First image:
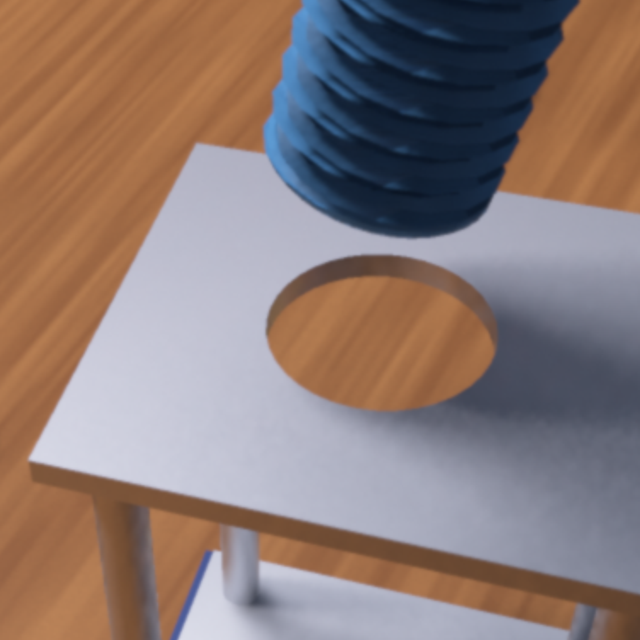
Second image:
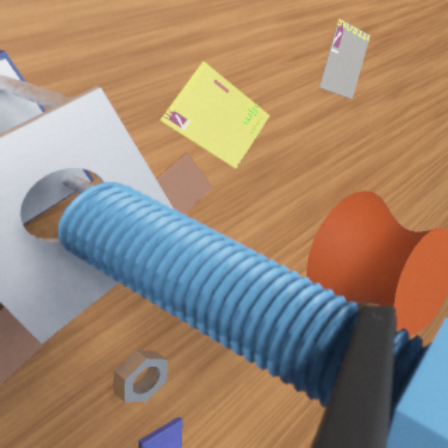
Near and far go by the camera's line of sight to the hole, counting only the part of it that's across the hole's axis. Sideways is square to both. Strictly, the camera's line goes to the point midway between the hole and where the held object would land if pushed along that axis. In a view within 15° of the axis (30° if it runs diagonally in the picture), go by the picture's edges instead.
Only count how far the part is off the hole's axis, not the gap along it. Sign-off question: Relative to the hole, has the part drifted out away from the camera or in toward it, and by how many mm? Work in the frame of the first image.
Out away from the camera, 1.0 mm

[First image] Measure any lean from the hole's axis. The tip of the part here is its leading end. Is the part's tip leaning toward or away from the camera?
It's leaning toward the camera.

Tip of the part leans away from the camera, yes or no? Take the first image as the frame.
No

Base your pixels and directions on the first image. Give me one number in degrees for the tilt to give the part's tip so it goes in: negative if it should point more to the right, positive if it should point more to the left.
-13°

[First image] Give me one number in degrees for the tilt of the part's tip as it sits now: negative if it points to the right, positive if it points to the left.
+13°

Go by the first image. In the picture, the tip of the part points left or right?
left

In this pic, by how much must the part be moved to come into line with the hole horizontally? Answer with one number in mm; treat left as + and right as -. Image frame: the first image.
-1.2 mm
